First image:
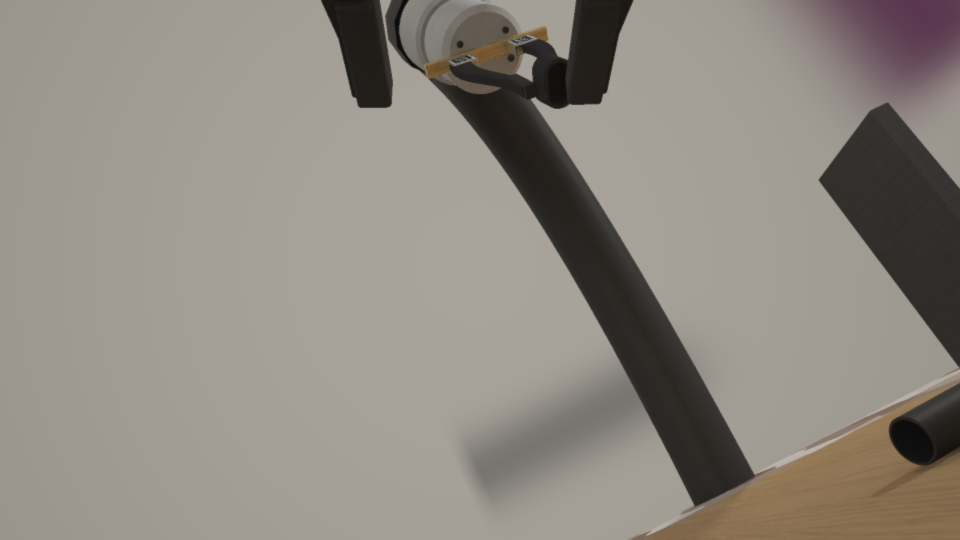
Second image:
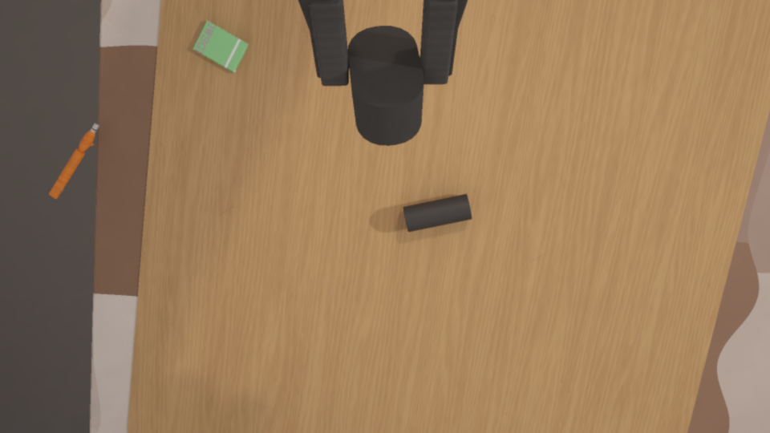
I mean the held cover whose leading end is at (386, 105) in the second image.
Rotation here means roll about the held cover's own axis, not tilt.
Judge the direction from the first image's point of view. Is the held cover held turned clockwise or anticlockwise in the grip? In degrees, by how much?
7 degrees clockwise
